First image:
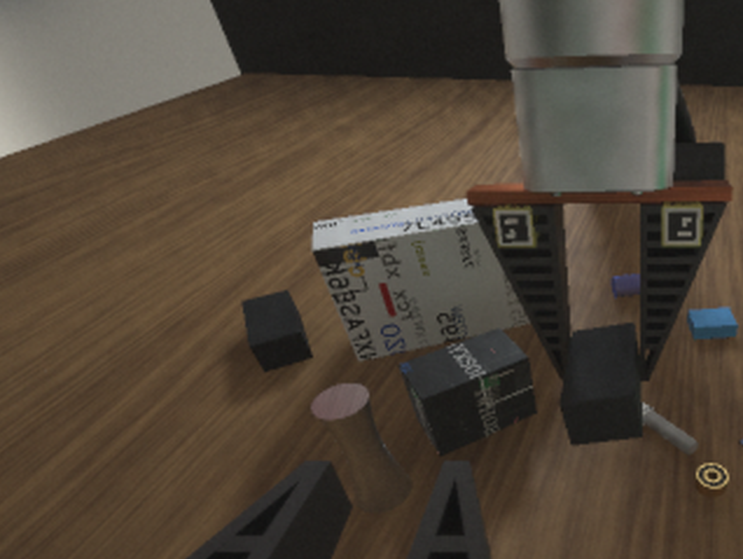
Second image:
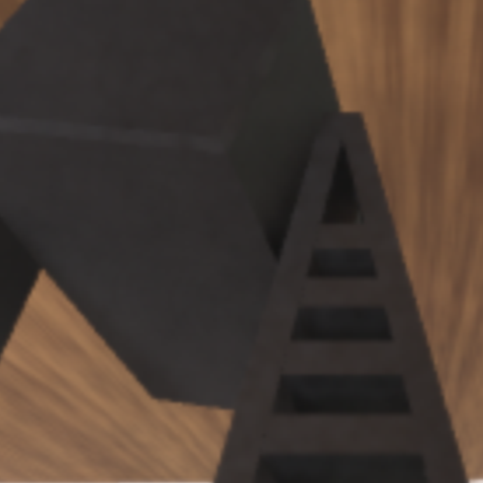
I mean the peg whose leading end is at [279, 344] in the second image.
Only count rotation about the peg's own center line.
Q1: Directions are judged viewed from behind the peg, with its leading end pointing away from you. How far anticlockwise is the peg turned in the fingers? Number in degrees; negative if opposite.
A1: -8.2
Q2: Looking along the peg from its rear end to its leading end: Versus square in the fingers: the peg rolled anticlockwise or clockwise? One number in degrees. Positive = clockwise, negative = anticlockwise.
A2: 8.2
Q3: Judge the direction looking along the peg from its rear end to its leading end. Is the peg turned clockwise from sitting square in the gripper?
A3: Yes
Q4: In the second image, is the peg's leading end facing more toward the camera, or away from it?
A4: Away
